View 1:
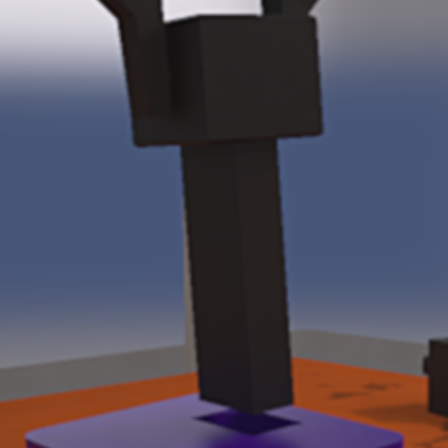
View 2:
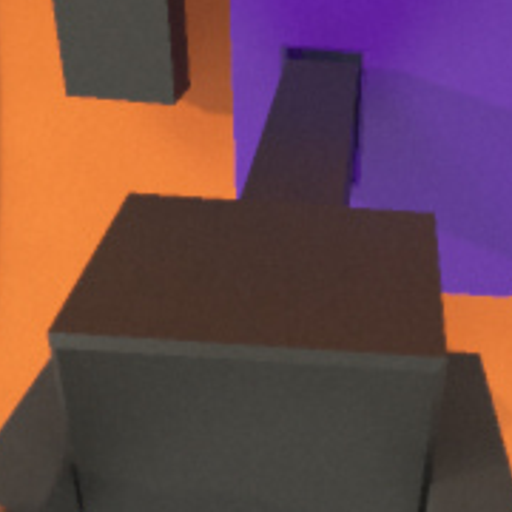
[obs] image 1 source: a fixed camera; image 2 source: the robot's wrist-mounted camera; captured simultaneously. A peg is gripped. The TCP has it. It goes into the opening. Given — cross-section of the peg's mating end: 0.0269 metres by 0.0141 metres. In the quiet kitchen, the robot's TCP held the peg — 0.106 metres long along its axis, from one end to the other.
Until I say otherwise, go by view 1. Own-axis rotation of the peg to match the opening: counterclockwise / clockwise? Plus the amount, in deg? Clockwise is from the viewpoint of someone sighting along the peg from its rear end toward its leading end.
0°
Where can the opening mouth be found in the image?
[245, 420]
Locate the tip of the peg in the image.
[245, 402]
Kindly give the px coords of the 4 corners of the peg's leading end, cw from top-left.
[198, 400], [238, 391], [294, 404], [253, 414]
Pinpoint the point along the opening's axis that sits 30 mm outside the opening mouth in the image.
[238, 317]
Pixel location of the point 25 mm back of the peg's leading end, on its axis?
[239, 315]
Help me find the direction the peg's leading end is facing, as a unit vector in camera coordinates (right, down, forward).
[0.06, 0.99, 0.14]
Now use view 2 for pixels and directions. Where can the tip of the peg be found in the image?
[320, 126]
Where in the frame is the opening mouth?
[321, 120]
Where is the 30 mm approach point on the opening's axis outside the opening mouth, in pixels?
[310, 179]
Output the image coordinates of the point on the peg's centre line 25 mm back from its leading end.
[310, 177]
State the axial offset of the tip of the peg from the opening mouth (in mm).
5.4
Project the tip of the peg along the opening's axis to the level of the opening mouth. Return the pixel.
[322, 117]
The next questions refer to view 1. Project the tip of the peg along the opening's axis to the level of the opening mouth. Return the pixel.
[247, 420]
